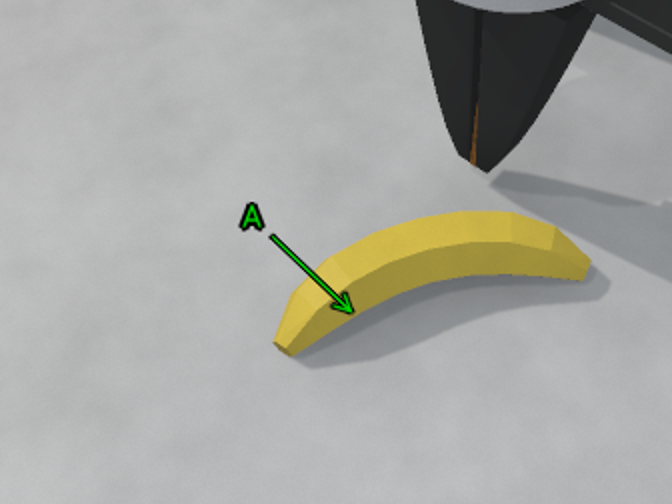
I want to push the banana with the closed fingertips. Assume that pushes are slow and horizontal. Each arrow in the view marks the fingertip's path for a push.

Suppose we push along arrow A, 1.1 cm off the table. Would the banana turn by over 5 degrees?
Yes.
